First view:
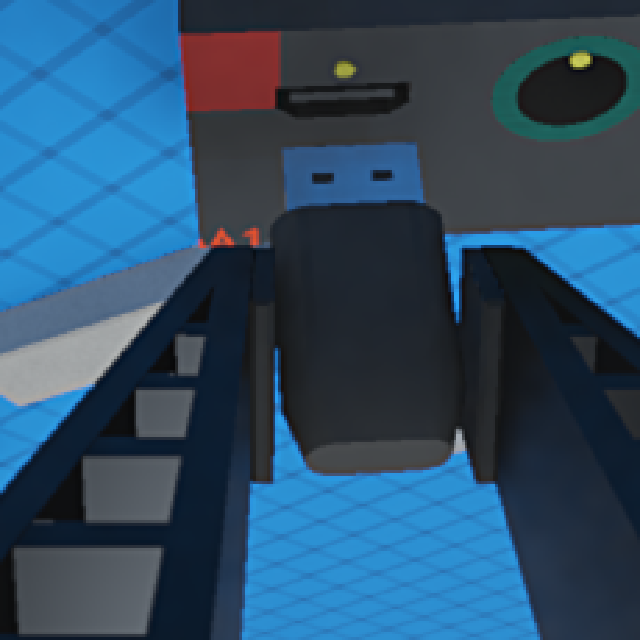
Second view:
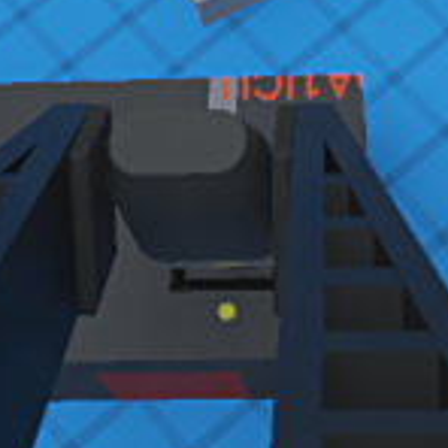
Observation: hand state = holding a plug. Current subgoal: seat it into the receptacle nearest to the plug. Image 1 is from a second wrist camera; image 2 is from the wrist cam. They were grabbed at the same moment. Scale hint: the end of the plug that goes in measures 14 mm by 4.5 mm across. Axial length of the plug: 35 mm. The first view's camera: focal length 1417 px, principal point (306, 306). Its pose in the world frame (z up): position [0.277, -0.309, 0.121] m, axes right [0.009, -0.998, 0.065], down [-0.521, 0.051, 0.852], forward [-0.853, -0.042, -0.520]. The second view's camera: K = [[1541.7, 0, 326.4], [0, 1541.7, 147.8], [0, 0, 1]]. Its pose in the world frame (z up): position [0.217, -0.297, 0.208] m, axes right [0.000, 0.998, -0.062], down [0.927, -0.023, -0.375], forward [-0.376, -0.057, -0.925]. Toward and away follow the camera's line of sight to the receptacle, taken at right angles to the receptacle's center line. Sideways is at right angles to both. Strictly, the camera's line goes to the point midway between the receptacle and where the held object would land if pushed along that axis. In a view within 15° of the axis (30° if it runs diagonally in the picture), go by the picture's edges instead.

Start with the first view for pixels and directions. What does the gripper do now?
It's lined up and straight, so guide it straight in.
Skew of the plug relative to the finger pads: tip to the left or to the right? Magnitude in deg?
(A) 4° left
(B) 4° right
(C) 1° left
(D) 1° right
A
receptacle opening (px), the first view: (343, 100)
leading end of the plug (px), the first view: (348, 156)
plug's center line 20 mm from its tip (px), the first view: (364, 318)
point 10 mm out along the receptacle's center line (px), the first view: (350, 174)
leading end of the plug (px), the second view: (221, 250)
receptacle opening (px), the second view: (228, 270)
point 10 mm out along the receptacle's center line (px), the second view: (218, 245)
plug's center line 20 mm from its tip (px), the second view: (198, 193)
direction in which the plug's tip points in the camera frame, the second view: [0.06, 0.38, 0.92]
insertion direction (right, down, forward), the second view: [0.06, 0.38, 0.92]
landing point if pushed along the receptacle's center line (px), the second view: (228, 268)
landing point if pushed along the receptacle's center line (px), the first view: (343, 102)
